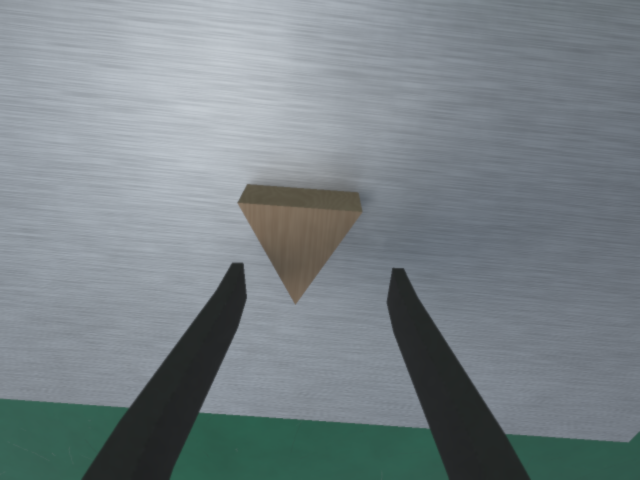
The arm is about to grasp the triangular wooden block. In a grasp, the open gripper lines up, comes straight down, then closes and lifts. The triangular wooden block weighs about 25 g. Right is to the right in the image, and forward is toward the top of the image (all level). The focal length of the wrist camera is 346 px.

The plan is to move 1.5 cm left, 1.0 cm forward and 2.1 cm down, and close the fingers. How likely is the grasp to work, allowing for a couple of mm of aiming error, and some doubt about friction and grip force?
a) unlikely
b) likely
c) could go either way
c
